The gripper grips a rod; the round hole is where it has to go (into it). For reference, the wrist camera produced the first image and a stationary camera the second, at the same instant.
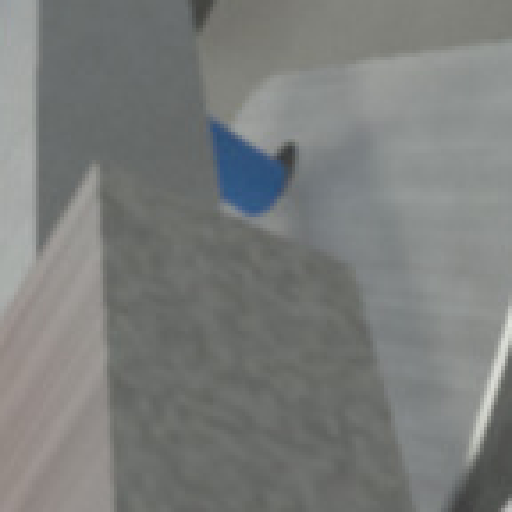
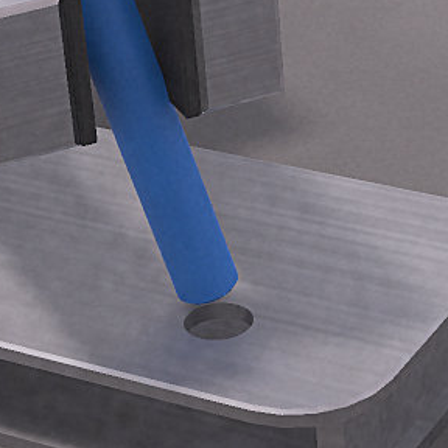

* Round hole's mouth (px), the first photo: (280, 172)
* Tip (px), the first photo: (266, 191)
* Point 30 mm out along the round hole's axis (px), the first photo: (24, 64)
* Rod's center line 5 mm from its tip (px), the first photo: (230, 168)
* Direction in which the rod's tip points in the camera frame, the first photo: [0.77, 0.54, 0.33]
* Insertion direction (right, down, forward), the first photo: [0.90, 0.40, 0.18]
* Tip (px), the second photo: (209, 288)
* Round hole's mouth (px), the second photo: (218, 321)
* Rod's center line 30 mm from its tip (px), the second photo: (109, 31)
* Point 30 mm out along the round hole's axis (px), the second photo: (193, 49)
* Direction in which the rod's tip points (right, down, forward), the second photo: [0.30, 0.79, 0.53]
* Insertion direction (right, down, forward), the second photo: [0.06, 0.84, 0.54]
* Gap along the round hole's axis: 2 mm
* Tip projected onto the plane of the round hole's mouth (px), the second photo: (210, 302)
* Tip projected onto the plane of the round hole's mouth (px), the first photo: (281, 197)
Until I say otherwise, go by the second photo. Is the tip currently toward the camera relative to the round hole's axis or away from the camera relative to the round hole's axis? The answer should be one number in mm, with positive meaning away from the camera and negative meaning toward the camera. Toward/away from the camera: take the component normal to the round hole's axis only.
4
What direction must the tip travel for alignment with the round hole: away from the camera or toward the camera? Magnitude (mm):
Toward, 4 mm
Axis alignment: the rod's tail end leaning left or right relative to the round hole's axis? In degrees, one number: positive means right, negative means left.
-14
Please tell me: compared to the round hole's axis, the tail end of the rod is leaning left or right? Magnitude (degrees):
Left, 14 degrees
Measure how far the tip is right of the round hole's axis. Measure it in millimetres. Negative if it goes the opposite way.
-1
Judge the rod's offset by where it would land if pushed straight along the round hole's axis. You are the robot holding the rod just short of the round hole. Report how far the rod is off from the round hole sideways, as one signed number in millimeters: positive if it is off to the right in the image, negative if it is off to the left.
-1 mm
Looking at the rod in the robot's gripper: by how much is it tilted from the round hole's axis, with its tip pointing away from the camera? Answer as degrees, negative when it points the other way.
0
